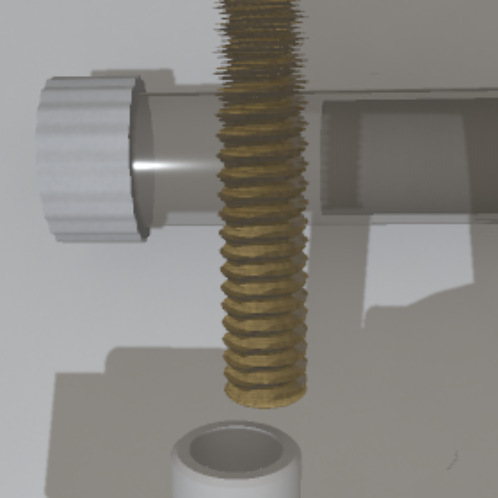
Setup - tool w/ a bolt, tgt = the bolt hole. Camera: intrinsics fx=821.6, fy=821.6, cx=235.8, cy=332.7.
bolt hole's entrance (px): [236, 448]
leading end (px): [265, 392]
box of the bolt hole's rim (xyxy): [189, 426, 283, 472]
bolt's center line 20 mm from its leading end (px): [261, 100]
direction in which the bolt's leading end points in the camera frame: [0.03, 0.93, 0.36]
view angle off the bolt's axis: 65°
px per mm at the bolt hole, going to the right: 14.6
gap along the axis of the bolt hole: 2.6 mm
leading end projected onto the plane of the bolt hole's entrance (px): [265, 425]

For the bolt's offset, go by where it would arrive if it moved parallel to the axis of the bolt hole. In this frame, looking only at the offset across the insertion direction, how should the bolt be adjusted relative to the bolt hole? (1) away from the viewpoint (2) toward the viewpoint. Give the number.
2

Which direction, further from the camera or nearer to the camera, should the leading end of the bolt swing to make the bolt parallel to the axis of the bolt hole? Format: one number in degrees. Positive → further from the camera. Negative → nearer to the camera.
0

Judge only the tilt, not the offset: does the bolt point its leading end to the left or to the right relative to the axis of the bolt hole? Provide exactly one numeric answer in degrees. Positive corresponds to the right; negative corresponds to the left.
1
